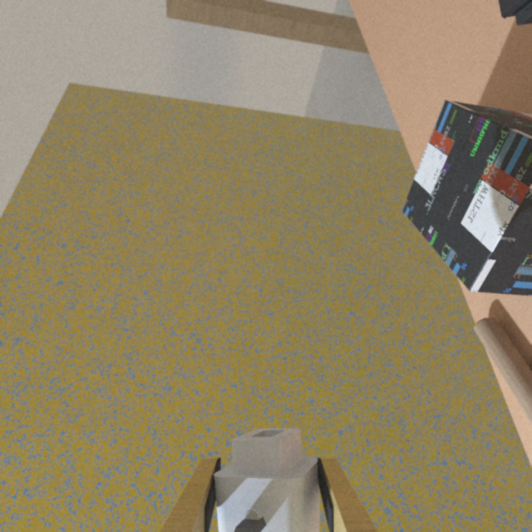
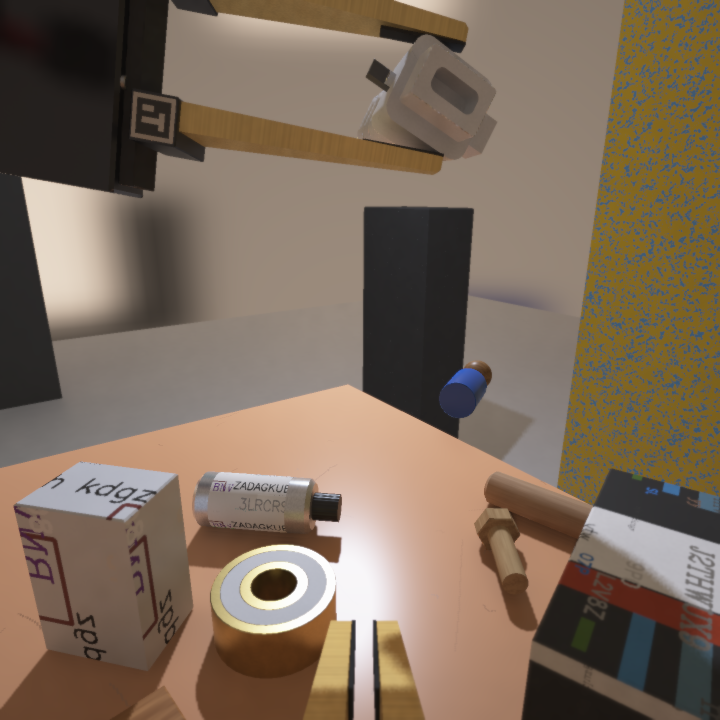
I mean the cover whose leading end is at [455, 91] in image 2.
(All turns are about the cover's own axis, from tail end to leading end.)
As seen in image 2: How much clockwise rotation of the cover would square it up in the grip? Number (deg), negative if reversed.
-18
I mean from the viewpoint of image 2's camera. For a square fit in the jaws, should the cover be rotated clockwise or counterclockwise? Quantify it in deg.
counterclockwise, 18 degrees
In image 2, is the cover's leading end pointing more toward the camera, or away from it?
toward
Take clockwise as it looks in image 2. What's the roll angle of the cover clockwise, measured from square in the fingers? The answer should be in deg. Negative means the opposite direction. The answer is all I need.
+18
